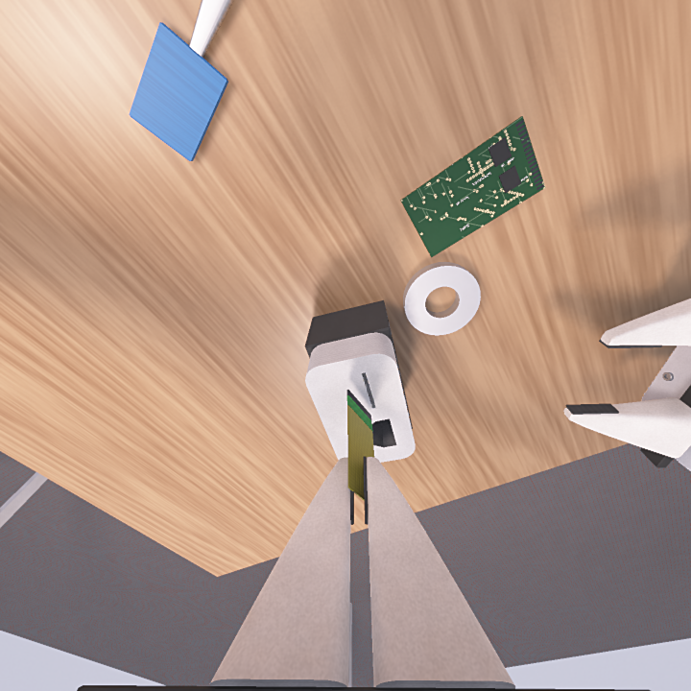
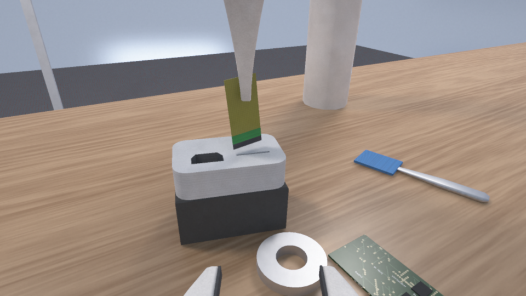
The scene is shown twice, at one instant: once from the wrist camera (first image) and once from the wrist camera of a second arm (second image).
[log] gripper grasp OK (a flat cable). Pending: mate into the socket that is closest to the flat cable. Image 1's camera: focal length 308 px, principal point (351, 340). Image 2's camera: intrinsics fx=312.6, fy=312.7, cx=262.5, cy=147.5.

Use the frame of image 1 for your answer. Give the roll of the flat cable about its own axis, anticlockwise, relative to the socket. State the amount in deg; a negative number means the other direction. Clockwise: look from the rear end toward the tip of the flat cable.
17
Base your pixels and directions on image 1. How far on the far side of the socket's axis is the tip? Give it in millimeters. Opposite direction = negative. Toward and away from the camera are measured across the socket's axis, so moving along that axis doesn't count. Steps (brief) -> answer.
Image 1: tip at (359, 402), socket at (369, 391)
Image 2: tip at (247, 144), socket at (253, 153)
Let g be the gap along the axis, d the offset away from image 1's camera, and s the offset to the right in image 1
s ≈ -4.9 mm
In image 1 it looks 5.3 mm out along the axis: 0.64 g + 0.77 d + 0.02 s = 5.3
In image 2 it looks 5.8 mm out along the axis: 0.87 g - 0.01 d - 0.49 s = 5.8
Solving: g = 3.9 mm, d = 3.7 mm
Final answer: 3.7
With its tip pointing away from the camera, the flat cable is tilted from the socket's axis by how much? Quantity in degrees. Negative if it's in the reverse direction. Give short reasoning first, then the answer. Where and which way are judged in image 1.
Tip at (359, 402)
30 mm back along its center line: (362, 457)
If it were straight, that would be at (360, 452)
The difference has a component of 4.7 px further from the camera
At about 1.64 px/mm, that's 4.7 / 1.64 = 2.9 mm
Its rear end leans asin(2.9 / 30) = 6° that way, so its tip points nearer to the camera
Final answer: -6
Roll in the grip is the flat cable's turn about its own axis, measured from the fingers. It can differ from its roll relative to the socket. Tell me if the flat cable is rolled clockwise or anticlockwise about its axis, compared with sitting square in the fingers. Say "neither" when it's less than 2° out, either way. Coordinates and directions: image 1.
anticlockwise
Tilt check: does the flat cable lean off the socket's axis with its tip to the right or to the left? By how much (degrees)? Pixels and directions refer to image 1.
left, 1°
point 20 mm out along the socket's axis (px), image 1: (370, 420)
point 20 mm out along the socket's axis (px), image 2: (253, 126)
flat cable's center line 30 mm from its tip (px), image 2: (243, 104)
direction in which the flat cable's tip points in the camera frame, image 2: [0.07, 0.87, 0.49]
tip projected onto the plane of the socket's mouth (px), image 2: (247, 149)
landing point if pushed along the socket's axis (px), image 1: (359, 397)
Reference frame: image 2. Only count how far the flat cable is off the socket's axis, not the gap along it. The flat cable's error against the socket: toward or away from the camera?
Away
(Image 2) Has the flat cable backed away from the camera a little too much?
Yes
